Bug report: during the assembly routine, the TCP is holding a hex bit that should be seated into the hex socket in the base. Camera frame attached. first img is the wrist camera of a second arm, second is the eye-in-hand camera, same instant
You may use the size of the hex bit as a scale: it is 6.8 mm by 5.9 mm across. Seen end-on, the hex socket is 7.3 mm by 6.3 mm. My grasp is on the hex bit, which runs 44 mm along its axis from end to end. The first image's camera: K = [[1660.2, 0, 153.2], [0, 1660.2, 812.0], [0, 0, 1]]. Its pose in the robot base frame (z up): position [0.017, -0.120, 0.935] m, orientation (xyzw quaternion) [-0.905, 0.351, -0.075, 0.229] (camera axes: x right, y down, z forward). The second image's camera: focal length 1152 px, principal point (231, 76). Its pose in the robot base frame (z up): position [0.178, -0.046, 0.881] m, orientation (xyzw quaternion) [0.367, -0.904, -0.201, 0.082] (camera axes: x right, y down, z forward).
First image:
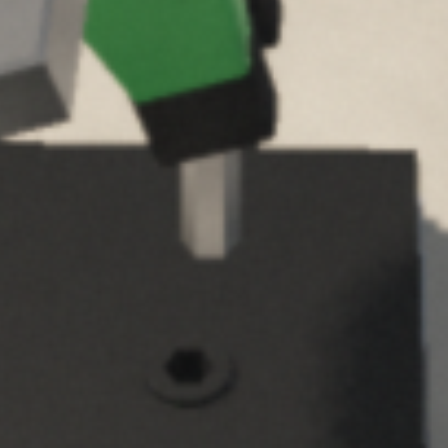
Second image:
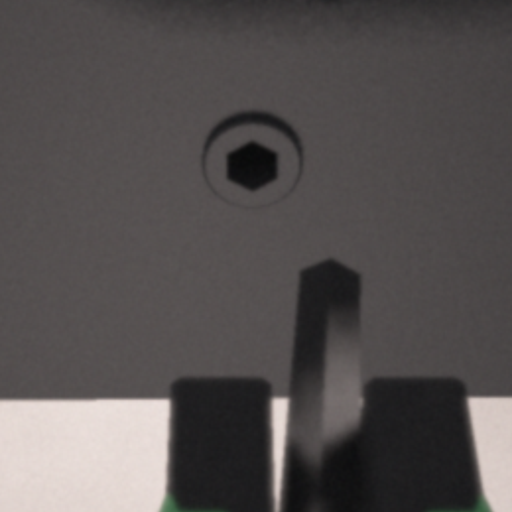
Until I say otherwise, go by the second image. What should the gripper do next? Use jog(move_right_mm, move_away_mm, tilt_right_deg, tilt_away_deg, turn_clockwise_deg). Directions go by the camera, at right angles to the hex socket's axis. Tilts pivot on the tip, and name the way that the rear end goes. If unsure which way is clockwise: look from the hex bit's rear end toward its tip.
jog(-7.3, 2.6, 6, 0, 0)
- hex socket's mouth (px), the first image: (188, 366)
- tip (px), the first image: (210, 243)
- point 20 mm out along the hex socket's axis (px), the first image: (187, 257)
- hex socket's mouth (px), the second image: (252, 166)
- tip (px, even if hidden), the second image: (329, 284)
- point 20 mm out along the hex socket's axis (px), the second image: (255, 259)
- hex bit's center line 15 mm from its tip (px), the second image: (324, 386)
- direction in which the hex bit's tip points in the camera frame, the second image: [0.11, -0.43, 0.90]
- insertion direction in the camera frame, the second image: [0.00, -0.42, 0.91]
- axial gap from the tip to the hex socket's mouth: 29.1 mm
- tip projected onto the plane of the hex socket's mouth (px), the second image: (311, 143)
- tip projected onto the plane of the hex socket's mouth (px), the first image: (209, 406)
